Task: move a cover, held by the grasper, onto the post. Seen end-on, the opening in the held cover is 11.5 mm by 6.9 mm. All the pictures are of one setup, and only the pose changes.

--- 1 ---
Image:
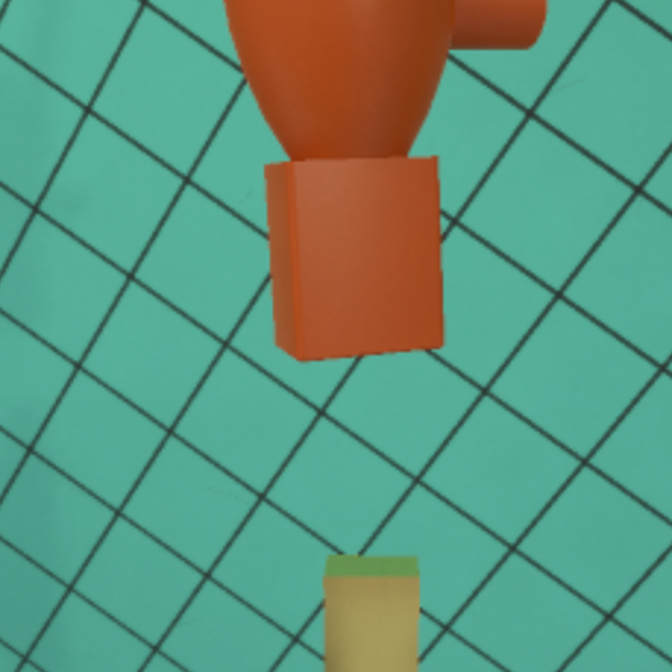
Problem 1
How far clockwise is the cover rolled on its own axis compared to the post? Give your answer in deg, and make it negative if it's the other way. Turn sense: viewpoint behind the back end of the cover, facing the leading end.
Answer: -20
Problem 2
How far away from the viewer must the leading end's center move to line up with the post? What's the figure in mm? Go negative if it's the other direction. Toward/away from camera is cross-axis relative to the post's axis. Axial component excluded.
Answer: 1.4
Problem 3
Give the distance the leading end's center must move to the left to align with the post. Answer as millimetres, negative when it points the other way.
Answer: -1.5
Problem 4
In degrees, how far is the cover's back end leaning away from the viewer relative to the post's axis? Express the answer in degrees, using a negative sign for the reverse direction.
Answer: 1
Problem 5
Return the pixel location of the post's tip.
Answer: (372, 565)
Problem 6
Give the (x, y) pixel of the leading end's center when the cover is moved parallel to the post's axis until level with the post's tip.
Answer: (358, 570)

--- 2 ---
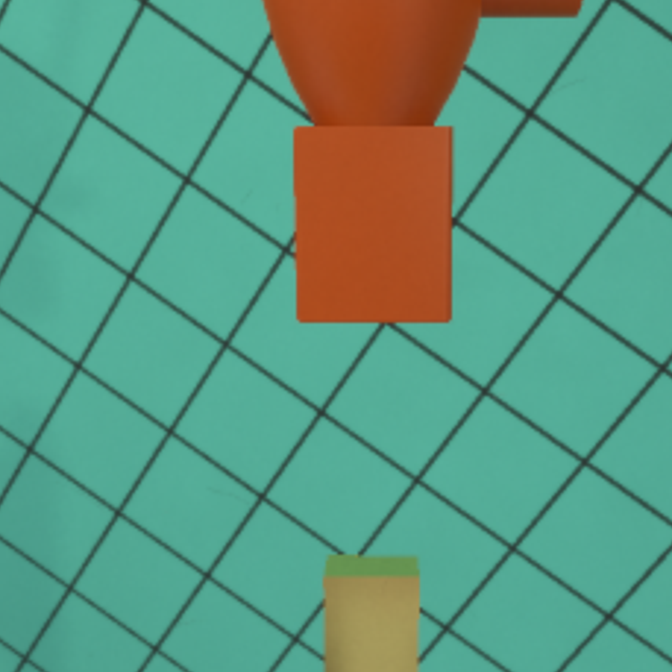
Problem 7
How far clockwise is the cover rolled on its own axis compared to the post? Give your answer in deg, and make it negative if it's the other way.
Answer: 0
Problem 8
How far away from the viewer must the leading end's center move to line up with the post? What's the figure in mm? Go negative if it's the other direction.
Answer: 0.0
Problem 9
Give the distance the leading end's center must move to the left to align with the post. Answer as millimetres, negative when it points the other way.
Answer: 0.4
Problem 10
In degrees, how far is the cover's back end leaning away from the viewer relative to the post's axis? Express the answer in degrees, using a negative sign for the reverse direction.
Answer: 0
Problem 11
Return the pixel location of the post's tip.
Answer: (372, 565)
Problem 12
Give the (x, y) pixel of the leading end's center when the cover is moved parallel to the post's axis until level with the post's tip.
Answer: (375, 565)
